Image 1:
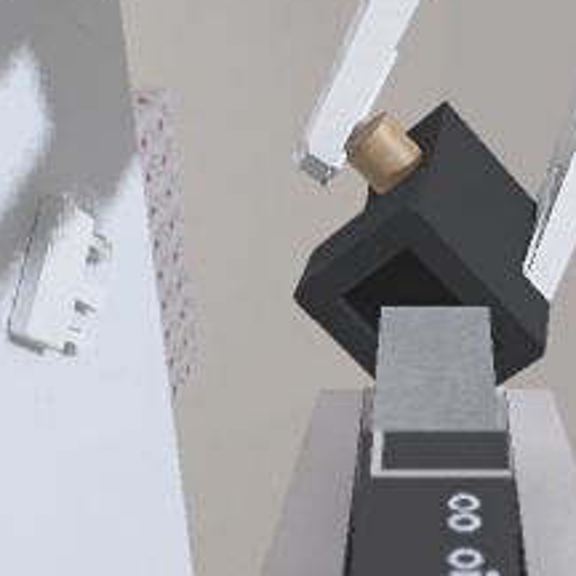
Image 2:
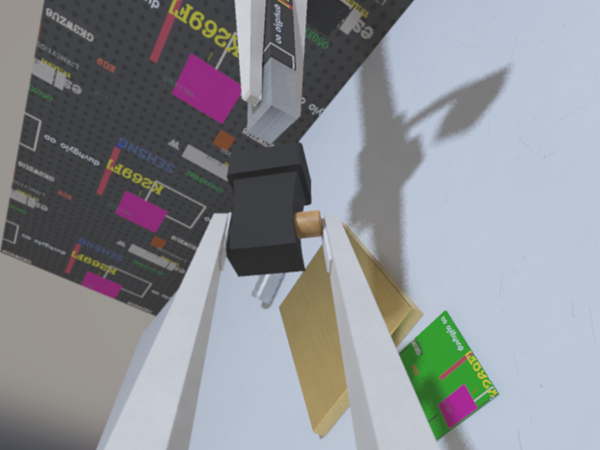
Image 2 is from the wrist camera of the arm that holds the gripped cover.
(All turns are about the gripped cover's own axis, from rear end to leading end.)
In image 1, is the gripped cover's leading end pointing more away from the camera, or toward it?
toward
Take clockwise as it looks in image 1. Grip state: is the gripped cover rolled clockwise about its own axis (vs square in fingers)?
yes
